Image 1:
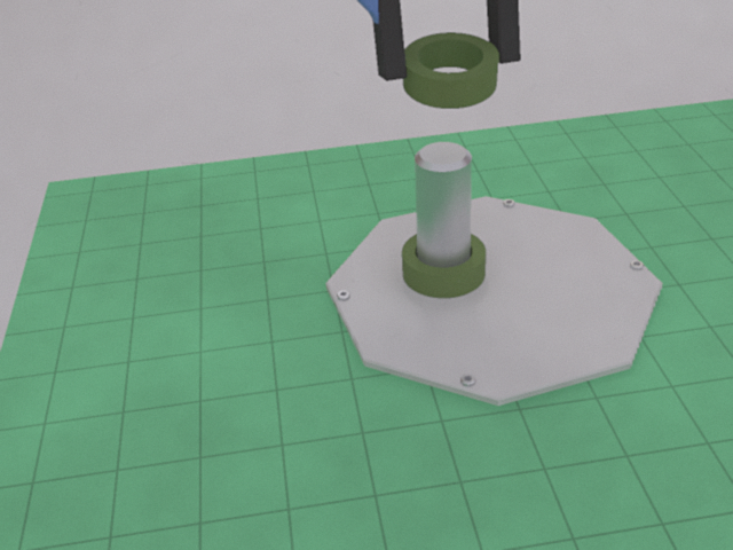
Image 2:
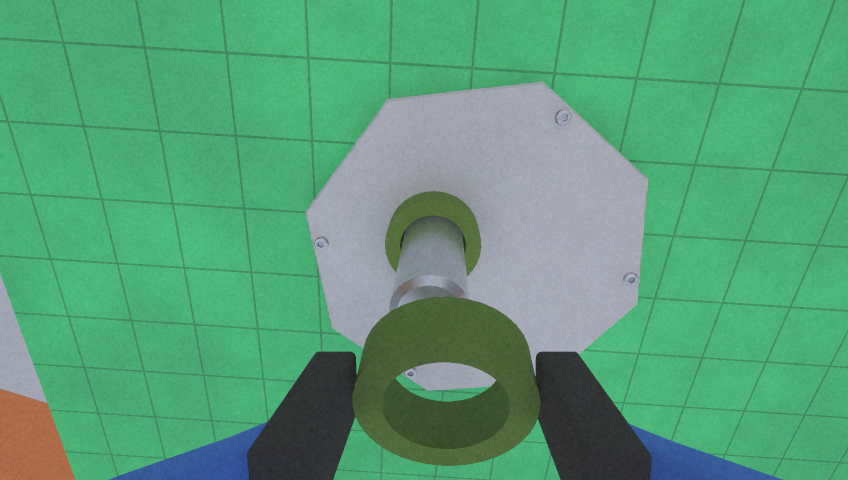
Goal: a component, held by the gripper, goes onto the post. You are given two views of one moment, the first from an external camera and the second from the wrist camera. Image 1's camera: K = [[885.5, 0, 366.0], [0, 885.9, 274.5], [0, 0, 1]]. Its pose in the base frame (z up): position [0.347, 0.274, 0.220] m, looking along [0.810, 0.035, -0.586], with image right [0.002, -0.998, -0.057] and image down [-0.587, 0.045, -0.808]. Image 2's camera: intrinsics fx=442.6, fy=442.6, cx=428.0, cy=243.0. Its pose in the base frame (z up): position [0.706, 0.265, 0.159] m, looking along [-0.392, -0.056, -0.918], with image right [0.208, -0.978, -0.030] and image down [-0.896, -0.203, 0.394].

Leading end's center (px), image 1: (449, 83)
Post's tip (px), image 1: (443, 152)
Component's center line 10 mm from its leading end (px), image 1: (450, 59)
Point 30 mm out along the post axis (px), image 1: (442, 77)
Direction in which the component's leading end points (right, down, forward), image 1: [0.04, 0.73, 0.68]
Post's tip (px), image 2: (429, 315)
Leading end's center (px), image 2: (445, 362)
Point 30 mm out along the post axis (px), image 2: (425, 396)
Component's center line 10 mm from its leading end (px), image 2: (445, 402)
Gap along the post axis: 25.2 mm
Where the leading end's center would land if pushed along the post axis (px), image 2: (445, 299)
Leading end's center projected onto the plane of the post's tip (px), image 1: (449, 145)
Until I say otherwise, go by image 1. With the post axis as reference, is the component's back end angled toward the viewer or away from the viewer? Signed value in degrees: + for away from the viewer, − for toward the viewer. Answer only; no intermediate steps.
-7
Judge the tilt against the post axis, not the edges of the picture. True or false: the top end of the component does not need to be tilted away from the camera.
False
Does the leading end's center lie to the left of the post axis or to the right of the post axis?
Right
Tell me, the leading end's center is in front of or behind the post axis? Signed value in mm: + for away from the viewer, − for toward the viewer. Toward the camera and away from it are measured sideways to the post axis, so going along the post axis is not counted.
5.6
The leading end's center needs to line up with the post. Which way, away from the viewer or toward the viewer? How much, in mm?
5.6 mm toward
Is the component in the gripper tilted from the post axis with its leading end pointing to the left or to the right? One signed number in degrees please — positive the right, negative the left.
-1
